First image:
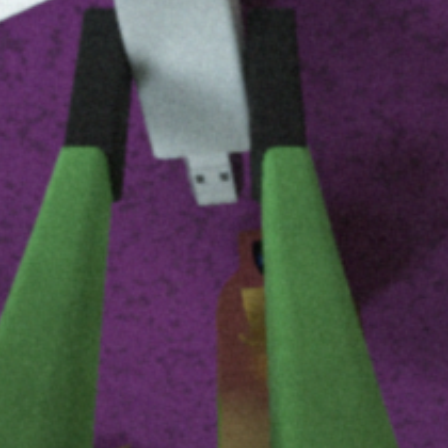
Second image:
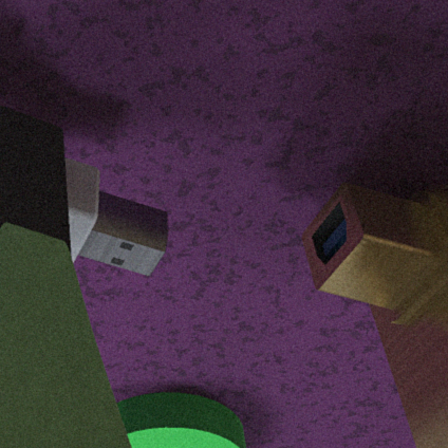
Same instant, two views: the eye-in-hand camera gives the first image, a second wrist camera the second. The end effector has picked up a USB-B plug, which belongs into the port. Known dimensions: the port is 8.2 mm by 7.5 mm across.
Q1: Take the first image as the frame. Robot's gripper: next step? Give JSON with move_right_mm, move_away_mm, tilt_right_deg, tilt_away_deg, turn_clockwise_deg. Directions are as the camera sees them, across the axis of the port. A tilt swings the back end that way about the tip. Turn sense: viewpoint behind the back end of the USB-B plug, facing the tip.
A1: {"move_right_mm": 6.8, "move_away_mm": 4.9, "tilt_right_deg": -1, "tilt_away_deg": -3, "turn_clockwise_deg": -1}
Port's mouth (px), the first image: (275, 255)
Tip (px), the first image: (218, 186)
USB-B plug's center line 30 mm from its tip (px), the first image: (184, 28)
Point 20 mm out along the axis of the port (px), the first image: (261, 180)
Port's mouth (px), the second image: (330, 235)
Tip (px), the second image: (157, 246)
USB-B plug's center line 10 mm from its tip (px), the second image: (95, 227)
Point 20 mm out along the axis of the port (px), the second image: (211, 203)
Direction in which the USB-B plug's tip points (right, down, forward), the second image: [0.95, 0.29, 0.12]
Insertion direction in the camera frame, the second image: [0.96, 0.25, 0.15]
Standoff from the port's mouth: 26 mm
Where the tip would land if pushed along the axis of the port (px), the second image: (317, 288)
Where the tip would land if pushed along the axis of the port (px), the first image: (242, 286)
